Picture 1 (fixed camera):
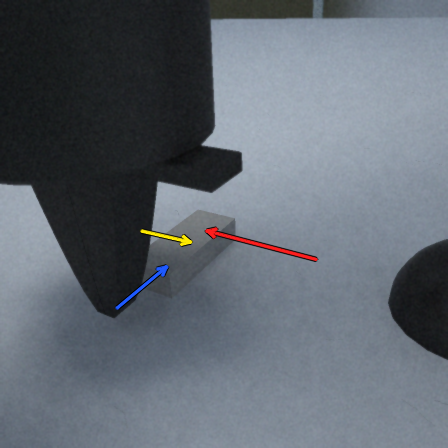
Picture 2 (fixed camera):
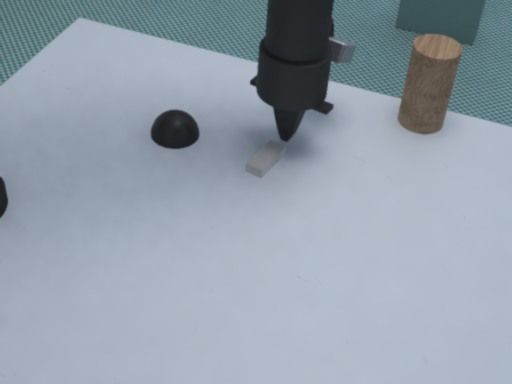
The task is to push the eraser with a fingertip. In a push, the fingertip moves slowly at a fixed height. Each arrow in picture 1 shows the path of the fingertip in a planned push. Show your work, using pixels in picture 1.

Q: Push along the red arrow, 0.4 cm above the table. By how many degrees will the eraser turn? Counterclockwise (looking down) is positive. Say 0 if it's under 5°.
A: Center of mass: (186, 249)
Path: (316, 259) to (207, 230)
Looking along the push, its line passes 1.9 cm right of the center of mass.
Pushing on the right turns it counterclockwise.
Answer: 31
